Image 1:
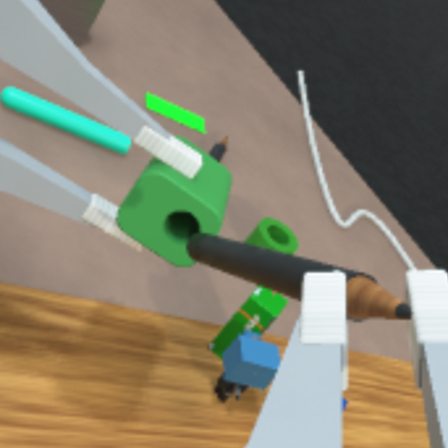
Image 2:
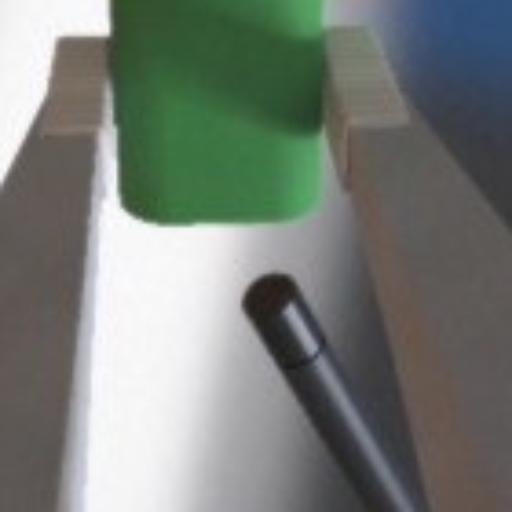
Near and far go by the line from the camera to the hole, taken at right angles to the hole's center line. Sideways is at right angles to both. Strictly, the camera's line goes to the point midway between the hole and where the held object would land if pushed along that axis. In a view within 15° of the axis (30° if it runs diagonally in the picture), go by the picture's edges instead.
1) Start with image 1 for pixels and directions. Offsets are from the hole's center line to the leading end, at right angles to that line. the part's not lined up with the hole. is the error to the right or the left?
to the right

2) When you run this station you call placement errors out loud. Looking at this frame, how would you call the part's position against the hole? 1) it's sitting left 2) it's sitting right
2

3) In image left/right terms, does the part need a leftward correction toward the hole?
Yes

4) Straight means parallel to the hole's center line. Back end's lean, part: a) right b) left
a

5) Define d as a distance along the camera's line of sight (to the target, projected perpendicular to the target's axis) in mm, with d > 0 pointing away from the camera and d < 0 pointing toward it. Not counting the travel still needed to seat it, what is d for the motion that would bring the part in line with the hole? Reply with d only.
5

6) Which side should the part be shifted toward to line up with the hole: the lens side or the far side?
the far side

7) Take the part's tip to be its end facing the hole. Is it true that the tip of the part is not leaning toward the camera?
Yes
